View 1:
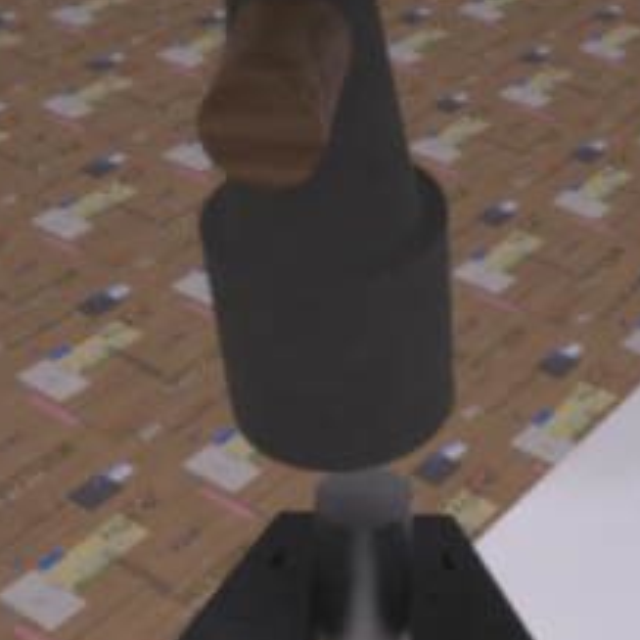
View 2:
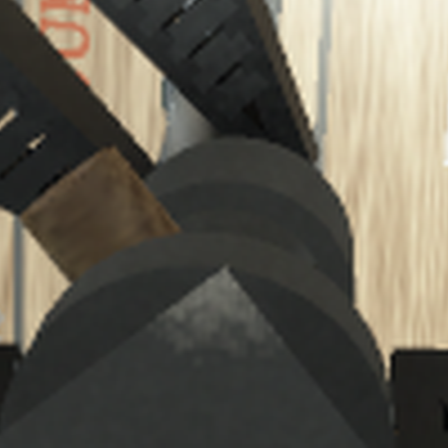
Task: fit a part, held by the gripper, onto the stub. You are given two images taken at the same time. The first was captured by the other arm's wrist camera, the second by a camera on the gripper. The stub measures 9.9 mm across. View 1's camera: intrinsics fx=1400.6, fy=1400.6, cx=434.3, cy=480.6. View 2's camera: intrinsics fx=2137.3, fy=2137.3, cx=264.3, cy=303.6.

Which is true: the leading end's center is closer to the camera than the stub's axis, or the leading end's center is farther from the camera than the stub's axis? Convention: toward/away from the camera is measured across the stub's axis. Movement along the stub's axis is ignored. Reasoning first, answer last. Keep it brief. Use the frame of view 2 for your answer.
View 2: leading end at (236, 252), stub at (199, 208)
View 1: leading end at (343, 397), stub at (363, 495)
Let g be the gap along the axis, d the offset away from view 2's camera, and s the offset to the right in view 2
s ≈ 4.1 mm
In view 2 it looks 3.4 mm out along the axis: 0.31 g + 0.95 d - 0.03 s = 3.4
In view 1 it looks 9.5 mm out along the axis: 0.76 g + 0.39 d + 0.51 s = 9.5
Solving: g = 9.4 mm, d = 0.6 mm
Answer: Farther

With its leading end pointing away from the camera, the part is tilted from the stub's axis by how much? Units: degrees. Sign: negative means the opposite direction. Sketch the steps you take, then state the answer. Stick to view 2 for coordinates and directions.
If it were straight, the part would be seen about 19° from end-on
It's seen about 13° from end-on
Its tail end leans 19 - 13 = 6° closer to the camera, so its leading end points farther from the camera
Answer: 6

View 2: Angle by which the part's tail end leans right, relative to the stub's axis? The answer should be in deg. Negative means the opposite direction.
-1

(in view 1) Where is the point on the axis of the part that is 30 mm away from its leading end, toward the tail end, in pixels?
(313, 118)

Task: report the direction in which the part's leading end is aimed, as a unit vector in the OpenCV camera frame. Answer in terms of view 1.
[0.04, 0.71, 0.70]

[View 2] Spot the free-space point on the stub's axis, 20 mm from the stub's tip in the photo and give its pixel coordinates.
(187, 278)

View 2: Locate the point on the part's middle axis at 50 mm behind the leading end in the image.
(205, 412)

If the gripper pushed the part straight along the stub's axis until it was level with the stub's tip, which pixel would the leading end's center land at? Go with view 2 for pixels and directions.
(240, 220)

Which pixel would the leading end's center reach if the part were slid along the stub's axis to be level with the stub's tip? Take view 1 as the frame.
(344, 472)

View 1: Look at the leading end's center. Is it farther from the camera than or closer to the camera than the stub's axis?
Farther

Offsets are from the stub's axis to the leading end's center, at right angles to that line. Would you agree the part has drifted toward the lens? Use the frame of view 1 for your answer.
No

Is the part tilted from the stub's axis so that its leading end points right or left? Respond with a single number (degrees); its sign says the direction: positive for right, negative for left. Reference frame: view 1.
4

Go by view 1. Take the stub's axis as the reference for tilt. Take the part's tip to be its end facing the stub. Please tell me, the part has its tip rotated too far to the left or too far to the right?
Too far to the right.
